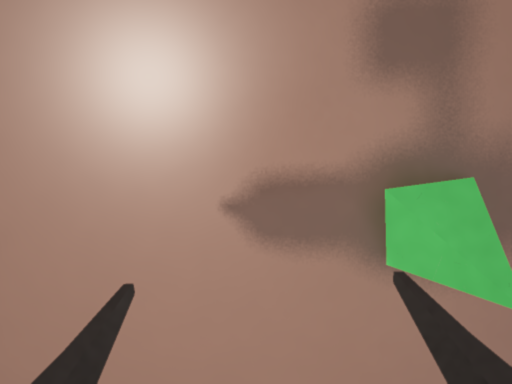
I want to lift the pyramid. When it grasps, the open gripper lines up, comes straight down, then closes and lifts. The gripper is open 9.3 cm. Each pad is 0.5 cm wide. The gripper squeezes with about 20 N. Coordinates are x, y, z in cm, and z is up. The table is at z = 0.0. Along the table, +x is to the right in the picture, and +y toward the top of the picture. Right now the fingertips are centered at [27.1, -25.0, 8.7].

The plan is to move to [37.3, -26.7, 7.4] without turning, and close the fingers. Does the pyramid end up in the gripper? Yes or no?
Yes
